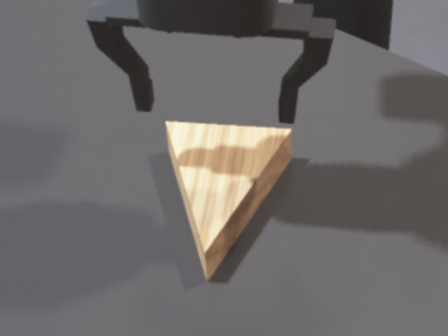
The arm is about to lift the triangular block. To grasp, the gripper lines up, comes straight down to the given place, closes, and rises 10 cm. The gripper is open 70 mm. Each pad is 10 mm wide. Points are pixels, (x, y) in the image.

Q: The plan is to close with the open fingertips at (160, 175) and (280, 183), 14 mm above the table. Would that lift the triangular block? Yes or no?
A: Yes
